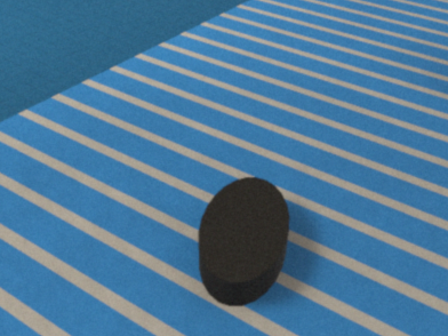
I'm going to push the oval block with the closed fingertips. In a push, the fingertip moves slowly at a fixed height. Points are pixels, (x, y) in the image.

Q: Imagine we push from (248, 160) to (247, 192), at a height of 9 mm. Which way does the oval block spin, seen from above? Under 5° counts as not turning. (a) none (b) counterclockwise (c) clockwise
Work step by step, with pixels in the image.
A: In the image, it goes mostly down.
The center of mass is at (244, 236).
The push's line passes through the center of mass.
Pushing down, through the center of mass, slides it with almost no turn.
Answer: a
